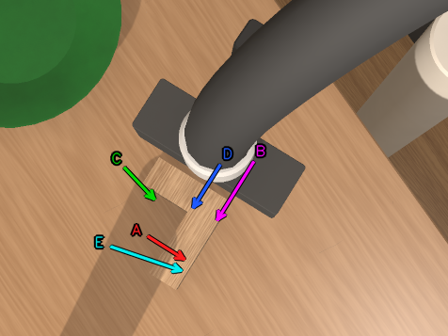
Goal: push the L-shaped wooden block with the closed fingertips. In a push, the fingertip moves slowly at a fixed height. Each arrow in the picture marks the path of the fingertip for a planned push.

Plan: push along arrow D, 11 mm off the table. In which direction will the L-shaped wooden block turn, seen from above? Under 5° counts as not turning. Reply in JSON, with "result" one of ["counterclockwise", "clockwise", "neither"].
{"result": "neither"}
